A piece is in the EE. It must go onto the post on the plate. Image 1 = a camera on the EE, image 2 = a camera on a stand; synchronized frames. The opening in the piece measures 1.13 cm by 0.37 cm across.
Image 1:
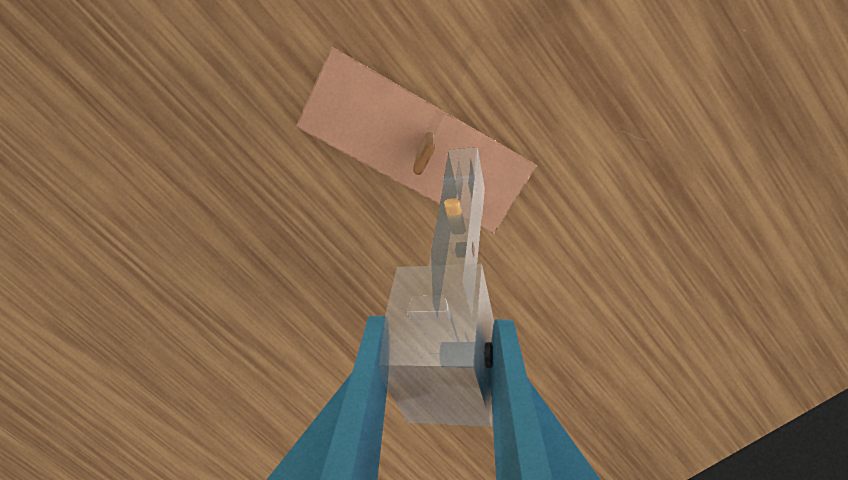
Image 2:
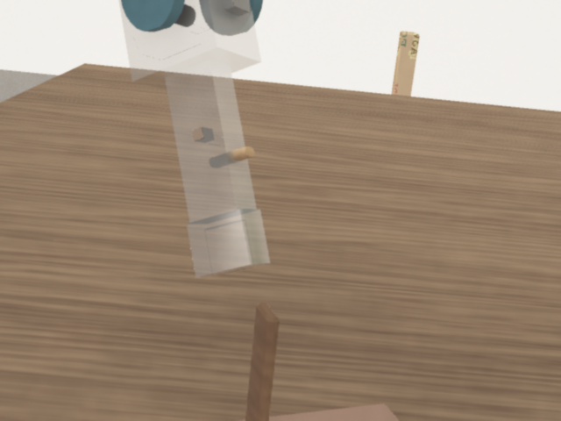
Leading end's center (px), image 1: (467, 169)
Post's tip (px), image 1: (423, 160)
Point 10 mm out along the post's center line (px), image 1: (423, 165)
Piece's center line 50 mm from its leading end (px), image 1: (449, 303)
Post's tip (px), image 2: (268, 309)
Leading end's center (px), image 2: (233, 271)
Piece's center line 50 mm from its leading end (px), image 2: (197, 69)
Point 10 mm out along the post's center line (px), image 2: (271, 273)
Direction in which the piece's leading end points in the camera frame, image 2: [0.18, 0.98, -0.12]
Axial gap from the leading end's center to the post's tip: 13.4 mm
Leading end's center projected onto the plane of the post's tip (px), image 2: (228, 323)
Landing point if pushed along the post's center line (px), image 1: (464, 162)
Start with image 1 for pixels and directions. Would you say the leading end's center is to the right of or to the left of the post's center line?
Right
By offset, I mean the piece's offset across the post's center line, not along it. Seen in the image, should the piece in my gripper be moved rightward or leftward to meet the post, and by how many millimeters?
Leftward, 13.4 mm
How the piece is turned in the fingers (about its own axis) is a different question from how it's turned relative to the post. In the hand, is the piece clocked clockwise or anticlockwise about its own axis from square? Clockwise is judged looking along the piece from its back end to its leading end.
Anticlockwise
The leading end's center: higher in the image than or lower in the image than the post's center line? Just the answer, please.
Lower
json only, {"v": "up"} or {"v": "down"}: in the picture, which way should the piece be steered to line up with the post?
{"v": "up"}
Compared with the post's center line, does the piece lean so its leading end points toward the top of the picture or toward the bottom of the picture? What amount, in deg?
Up, 28.2°
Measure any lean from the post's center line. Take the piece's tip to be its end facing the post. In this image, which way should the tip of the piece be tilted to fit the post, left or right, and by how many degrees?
Left, 7.6 degrees
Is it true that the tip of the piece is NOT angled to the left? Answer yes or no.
yes
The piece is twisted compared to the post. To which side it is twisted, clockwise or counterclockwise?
Counterclockwise
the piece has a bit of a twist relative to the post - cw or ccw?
ccw
